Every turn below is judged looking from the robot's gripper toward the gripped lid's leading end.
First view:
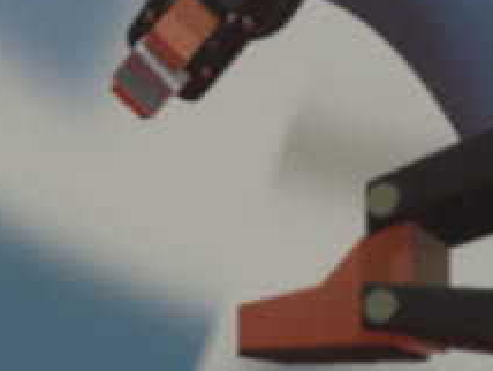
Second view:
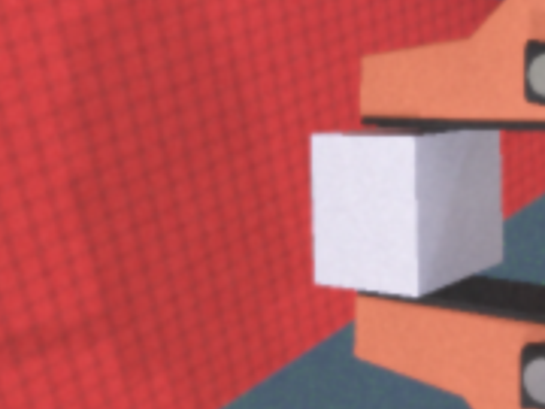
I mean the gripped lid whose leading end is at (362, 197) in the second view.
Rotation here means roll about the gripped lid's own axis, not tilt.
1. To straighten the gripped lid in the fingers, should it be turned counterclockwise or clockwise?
clockwise
